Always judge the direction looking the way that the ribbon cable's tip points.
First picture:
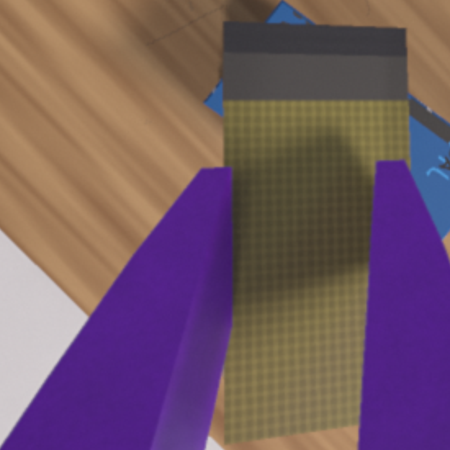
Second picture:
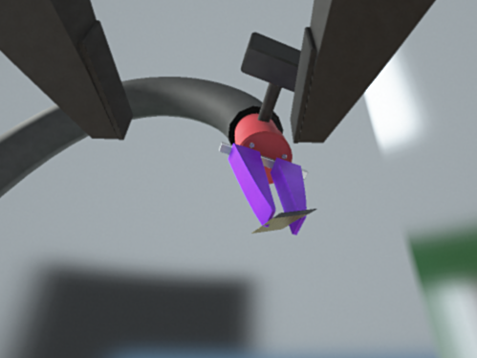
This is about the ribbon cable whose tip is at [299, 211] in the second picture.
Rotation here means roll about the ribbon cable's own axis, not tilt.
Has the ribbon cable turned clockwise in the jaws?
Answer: Yes
